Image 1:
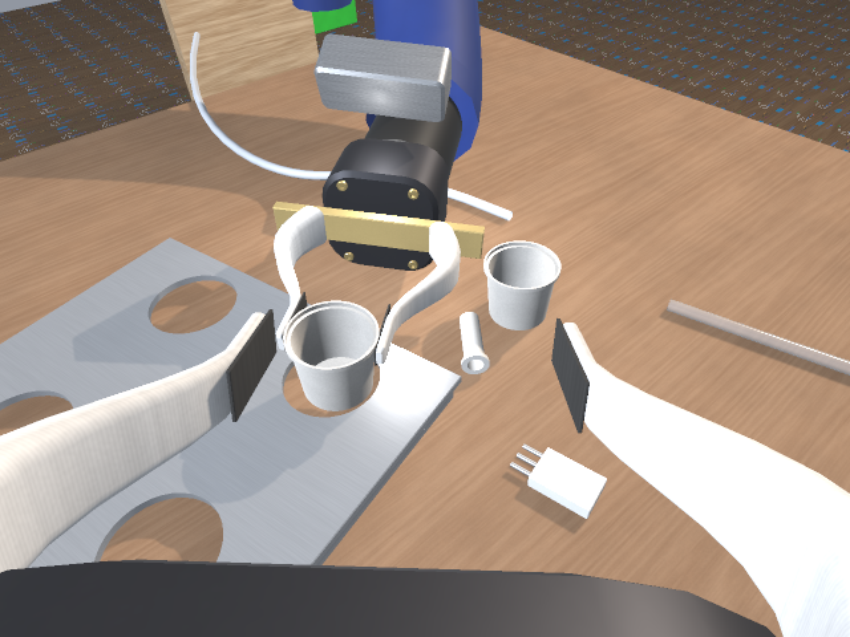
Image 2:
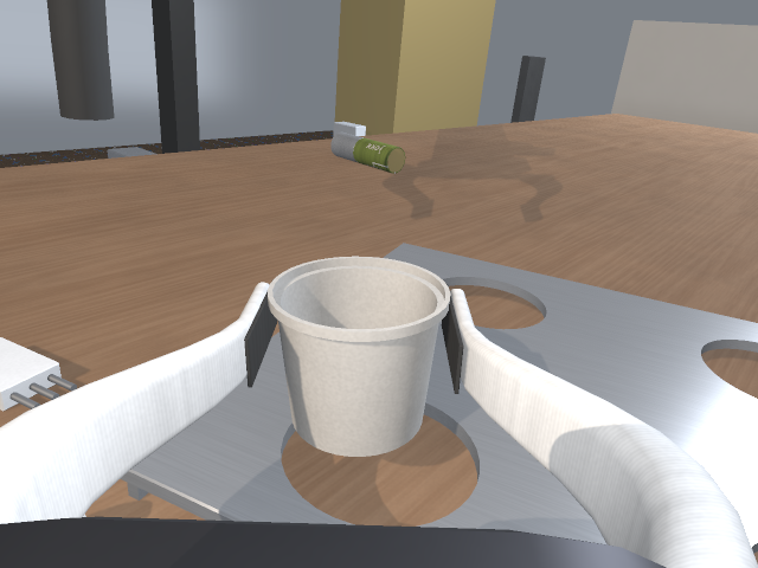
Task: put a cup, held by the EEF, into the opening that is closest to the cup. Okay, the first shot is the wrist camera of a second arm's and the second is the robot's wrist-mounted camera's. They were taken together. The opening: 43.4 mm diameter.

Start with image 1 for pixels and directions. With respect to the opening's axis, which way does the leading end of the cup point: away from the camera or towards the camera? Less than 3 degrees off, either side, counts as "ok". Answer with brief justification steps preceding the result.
If it were straight, the cup would be seen about 41° from end-on
It's seen about 39° from end-on
Its top leans 41 - 39 = 2° towards the camera, so its leading end points away from the camera
Answer: ok

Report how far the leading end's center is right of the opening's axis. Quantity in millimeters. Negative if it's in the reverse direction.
2.4

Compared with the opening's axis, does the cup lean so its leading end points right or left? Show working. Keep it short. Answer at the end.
Leading end at [338, 382]
30 mm back along its center line: [331, 334]
If it were straight, that would be at [327, 333]
The difference has a component of 4.0 px right
At about 2.6 px/mm, that's 4.0 / 2.6 = 1.5 mm
Its top leans asin(1.5 / 30) = 3° that way, so its leading end points left
Answer: left

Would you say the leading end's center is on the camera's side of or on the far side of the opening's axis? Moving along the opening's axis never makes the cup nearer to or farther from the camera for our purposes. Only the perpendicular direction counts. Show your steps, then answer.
Image 1: leading end at [338, 382], opening at [331, 377]
Image 2: leading end at [357, 412], opening at [380, 449]
Let g be the gap along the axis, d the offset away from image 1's camera, and s the offset to the right in image 1
s ≈ 2.4 mm
In image 1 it looks -3.1 mm out along the axis: 0.66 g + 0.75 d - 0.01 s = -3.1
In image 2 it looks 7.4 mm out along the axis: 0.77 g - 0.56 d - 0.32 s = 7.4
Solving: g = 4.6 mm, d = -8.2 mm
Answer: camera's side

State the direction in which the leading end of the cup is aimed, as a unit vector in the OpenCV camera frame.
[-0.03, 0.71, 0.70]

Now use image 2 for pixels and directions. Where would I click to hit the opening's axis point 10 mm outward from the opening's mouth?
[385, 411]

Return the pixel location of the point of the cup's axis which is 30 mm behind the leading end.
[359, 291]

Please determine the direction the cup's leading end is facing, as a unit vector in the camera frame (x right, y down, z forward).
[-0.03, 0.92, 0.40]

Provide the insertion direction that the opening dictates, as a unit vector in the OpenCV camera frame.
[-0.08, 0.91, 0.40]

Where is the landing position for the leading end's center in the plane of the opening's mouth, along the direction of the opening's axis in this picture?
[356, 428]

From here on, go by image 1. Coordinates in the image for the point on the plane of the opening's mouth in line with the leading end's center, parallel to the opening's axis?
[340, 389]

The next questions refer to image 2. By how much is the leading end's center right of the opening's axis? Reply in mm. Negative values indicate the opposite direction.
-6.0
